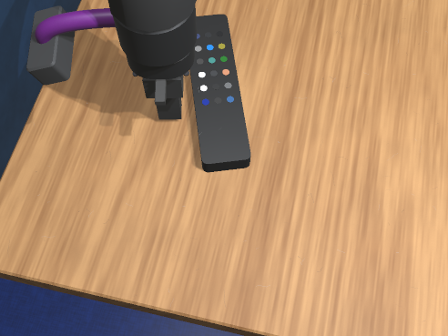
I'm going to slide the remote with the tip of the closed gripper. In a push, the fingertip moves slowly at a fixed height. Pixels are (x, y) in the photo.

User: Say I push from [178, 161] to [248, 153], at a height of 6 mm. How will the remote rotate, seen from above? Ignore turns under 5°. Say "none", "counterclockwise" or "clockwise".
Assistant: counterclockwise
